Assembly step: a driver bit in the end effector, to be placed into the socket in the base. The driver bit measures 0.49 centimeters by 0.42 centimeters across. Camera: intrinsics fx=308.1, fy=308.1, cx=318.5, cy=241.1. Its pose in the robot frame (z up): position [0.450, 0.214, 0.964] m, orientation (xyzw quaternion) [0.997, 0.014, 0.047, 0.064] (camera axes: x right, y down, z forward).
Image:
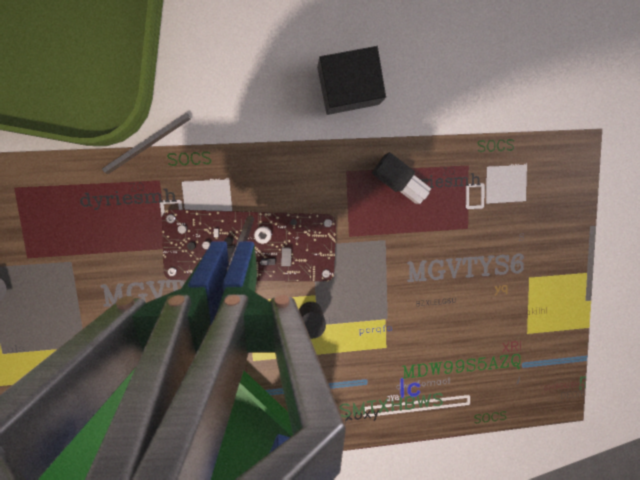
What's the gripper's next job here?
Swing the driver bit's tail end 20 degrees up in the image, pivoting on its tip. Shift the driver bit 7 mm right and 10 mm down in the image. Then slide it straight in.
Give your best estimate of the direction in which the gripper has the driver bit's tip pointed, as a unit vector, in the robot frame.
[0.02, 0.35, -0.94]
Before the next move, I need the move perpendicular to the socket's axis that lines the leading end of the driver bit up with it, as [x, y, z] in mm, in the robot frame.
[6.9, -10.2, 0.0]
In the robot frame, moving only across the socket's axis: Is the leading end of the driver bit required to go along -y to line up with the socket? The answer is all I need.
Yes
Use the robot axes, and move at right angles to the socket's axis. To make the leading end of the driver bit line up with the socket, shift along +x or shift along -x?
+x
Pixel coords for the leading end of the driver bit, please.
(250, 218)
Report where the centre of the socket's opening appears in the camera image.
(262, 235)
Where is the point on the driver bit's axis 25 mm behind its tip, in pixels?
(243, 238)
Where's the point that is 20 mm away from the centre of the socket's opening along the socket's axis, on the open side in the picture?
(259, 239)
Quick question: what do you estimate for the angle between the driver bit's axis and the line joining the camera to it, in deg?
25 degrees
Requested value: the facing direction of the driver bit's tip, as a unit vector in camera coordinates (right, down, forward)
[-0.05, -0.46, 0.88]
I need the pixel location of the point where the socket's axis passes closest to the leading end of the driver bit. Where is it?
(262, 236)
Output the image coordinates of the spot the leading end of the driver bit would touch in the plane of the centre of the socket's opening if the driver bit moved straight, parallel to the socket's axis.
(251, 218)
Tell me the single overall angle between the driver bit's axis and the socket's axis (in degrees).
20 degrees
